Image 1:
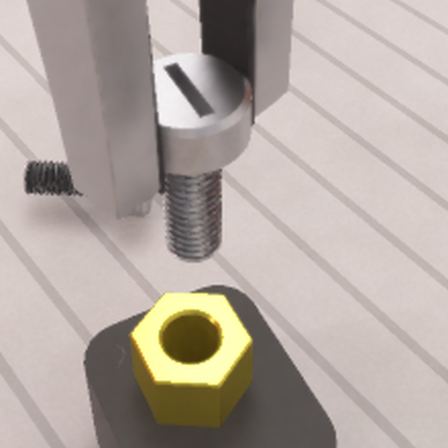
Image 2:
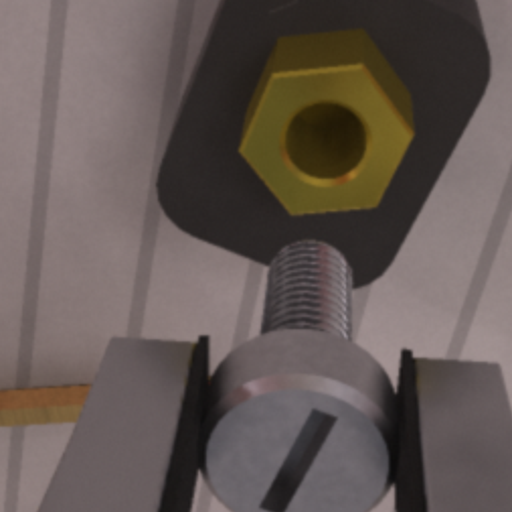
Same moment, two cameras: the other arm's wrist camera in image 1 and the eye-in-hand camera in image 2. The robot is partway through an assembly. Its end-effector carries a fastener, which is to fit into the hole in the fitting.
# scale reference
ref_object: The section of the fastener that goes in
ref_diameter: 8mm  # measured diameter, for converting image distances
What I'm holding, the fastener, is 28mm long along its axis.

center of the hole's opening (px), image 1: (190, 336)
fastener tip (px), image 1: (193, 241)
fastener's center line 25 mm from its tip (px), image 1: (188, 105)
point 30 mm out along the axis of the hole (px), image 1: (184, 205)
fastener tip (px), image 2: (309, 276)
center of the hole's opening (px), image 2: (325, 143)
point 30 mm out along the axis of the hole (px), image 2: (317, 283)
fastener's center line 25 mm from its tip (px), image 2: (298, 441)
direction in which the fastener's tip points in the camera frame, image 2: [0.05, -0.57, 0.82]
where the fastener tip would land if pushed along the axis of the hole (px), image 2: (317, 162)
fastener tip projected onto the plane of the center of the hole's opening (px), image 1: (197, 347)

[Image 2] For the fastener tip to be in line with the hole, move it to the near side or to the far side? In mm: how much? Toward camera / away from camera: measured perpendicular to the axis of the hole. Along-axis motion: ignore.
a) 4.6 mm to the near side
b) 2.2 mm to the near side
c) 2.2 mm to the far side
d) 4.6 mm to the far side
b

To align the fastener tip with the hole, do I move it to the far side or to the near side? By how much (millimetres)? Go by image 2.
near side, 2.2 mm

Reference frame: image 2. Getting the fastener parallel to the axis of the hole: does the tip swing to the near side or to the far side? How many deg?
0°

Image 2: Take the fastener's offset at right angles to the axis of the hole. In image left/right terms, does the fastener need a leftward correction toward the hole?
No

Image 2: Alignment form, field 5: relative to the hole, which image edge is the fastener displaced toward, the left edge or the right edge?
Left edge
